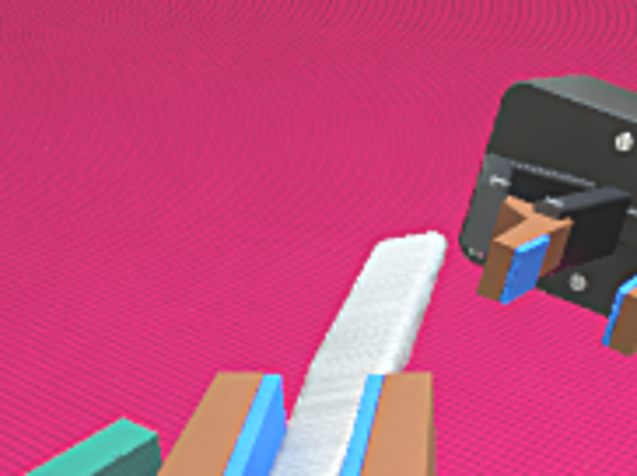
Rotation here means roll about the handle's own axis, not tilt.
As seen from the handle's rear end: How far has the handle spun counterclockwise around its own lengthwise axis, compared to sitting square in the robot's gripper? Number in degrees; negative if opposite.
10

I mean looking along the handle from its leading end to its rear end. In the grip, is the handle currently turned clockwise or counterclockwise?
clockwise

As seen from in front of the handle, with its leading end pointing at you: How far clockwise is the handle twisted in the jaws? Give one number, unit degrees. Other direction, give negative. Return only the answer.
10

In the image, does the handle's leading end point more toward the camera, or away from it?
away
